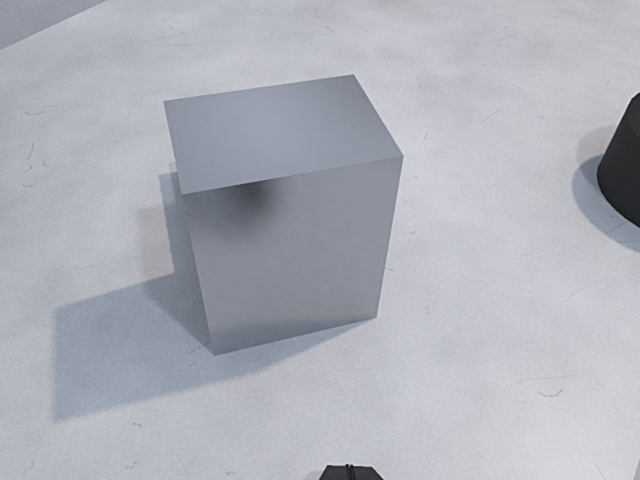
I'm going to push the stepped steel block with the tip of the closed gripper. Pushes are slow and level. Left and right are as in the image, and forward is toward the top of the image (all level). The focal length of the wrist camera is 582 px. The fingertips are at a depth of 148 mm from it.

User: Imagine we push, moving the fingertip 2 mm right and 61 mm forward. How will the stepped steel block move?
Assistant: It slides, and turns counterclockwise by about 10° (seen from above).
